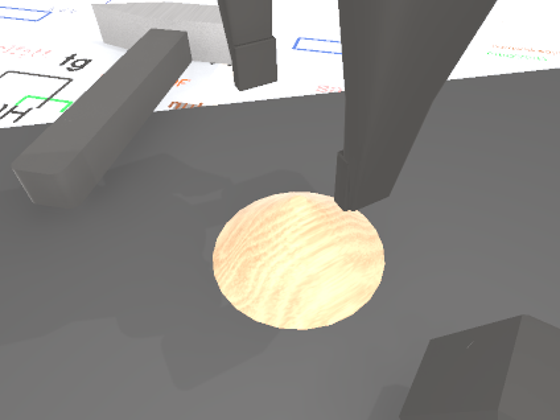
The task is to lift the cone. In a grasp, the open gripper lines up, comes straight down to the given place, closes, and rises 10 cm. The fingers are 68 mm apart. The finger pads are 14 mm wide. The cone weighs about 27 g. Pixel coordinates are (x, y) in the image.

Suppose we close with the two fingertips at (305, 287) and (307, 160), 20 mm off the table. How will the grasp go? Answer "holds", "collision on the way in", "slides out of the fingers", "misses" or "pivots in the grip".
slides out of the fingers
